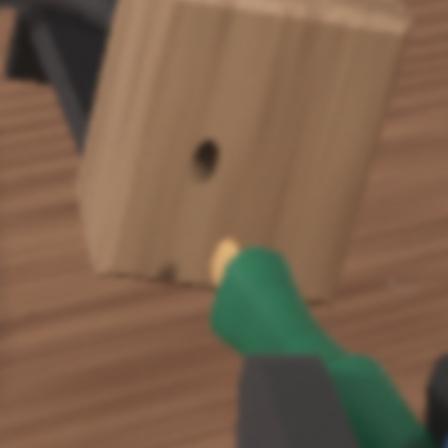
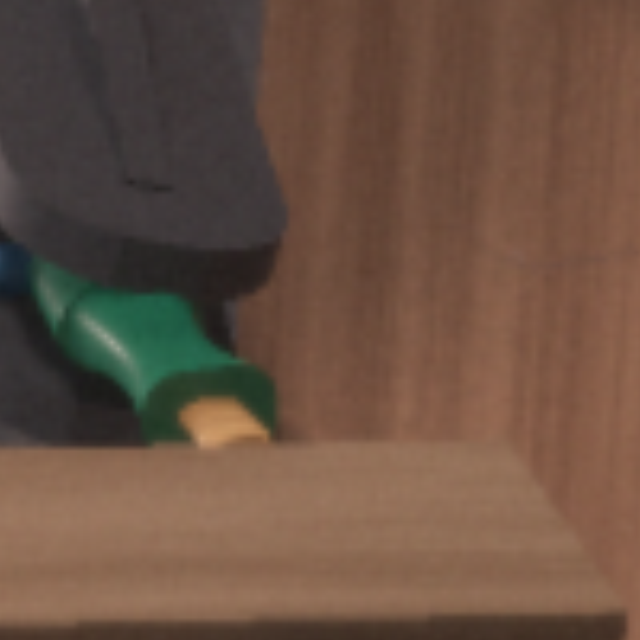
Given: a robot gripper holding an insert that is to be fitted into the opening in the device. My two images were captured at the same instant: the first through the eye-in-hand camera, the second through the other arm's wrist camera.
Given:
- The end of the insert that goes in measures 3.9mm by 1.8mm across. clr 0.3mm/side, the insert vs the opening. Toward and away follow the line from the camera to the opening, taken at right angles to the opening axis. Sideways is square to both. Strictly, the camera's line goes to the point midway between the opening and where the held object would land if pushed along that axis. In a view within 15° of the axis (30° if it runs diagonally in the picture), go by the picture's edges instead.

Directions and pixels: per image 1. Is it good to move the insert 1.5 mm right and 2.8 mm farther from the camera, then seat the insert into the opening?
Not yet. That move goes the wrong way. Swing the insert's tail end 10° left, pivoting on its tip. Roll it 4° counterclockwise, as seen from its tail end. Shift the insert 1.5 mm right and 2.8 mm closer to the camera. Then push it straight in.
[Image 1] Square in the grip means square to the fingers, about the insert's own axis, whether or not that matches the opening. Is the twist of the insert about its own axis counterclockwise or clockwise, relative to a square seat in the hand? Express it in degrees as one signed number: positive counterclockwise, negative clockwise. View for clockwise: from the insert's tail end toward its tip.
-15
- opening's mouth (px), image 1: (204, 161)
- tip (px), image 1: (223, 260)
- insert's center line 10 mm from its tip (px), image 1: (271, 325)
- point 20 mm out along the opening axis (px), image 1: (257, 293)
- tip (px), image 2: (243, 450)
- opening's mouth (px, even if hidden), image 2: (232, 553)
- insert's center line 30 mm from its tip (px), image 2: (98, 287)
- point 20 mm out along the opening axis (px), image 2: (154, 370)
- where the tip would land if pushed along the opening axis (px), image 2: (293, 554)
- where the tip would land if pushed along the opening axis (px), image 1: (198, 193)
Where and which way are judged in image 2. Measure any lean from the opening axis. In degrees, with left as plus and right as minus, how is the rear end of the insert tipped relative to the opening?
+8°
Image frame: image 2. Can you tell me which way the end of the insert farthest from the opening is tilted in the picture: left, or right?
Left
